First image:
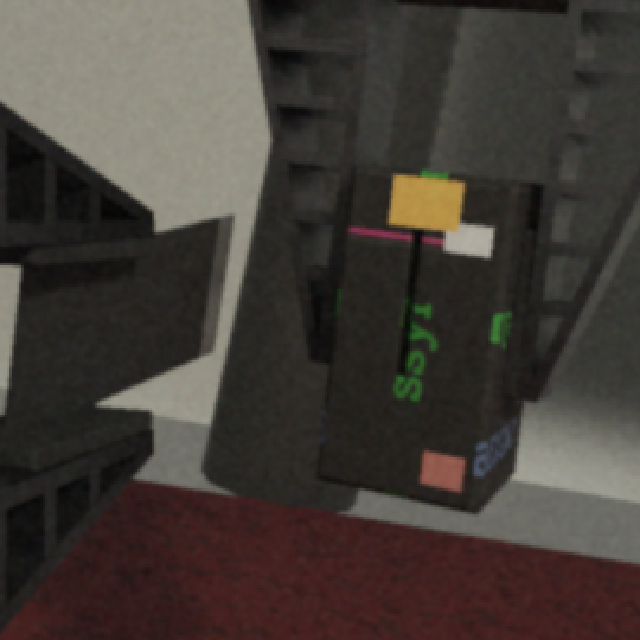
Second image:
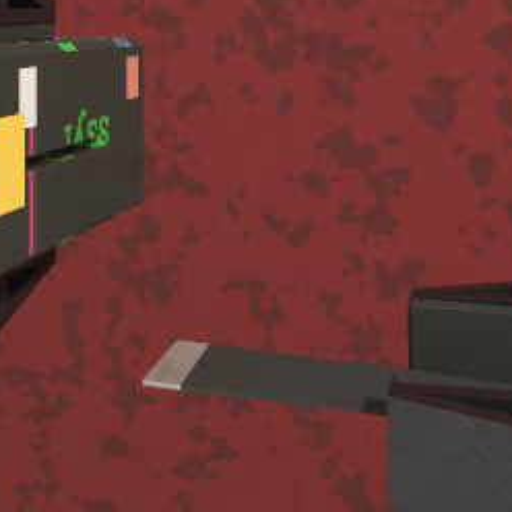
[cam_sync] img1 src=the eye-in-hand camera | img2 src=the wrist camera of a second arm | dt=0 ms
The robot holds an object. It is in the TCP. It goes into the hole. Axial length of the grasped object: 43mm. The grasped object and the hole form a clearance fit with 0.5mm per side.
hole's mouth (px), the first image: (408, 304)
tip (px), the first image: (222, 283)
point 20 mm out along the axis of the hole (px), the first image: (362, 317)
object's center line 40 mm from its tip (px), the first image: (33, 349)
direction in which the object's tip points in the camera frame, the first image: [0.44, -0.14, 0.89]
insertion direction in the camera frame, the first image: [0.37, -0.03, 0.93]
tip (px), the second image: (160, 360)
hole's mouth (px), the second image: (66, 153)
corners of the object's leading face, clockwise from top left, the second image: (176, 340), (176, 344), (142, 384), (143, 379)
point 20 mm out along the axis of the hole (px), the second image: (233, 160)
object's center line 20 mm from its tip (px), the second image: (340, 383)
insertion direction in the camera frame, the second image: [-0.96, 0.00, 0.29]
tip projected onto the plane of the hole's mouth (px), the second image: (65, 350)
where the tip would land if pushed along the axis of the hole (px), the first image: (257, 278)
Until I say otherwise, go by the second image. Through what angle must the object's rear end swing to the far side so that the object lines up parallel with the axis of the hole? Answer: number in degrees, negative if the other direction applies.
-7.6
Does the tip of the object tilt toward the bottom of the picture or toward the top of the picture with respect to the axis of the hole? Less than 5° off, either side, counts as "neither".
neither
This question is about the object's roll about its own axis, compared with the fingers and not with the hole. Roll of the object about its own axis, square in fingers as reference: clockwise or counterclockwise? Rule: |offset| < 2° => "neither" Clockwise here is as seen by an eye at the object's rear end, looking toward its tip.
clockwise
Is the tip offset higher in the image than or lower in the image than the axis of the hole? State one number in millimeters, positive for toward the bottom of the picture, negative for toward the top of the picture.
22
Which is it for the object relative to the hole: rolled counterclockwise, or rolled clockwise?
clockwise
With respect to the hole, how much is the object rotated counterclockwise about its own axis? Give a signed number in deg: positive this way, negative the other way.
-6.2
